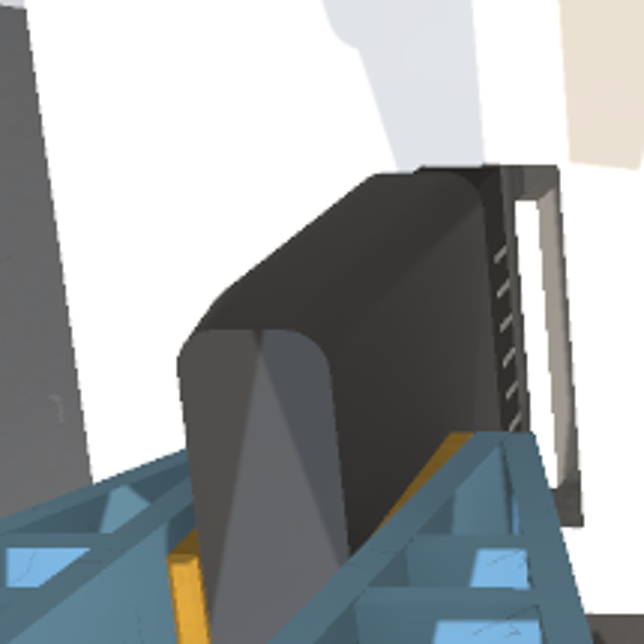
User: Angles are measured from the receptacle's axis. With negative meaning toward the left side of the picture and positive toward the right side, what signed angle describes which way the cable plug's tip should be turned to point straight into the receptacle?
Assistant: +3°
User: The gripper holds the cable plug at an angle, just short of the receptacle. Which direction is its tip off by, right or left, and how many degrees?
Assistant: Left, 3 degrees
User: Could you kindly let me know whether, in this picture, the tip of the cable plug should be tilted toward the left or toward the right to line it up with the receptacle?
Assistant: The tip should be tilted toward the right.
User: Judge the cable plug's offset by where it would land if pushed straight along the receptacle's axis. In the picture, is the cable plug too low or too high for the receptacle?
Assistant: It's too high in the picture.
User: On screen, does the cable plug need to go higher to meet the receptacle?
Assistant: No
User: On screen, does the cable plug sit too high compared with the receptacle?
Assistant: Yes
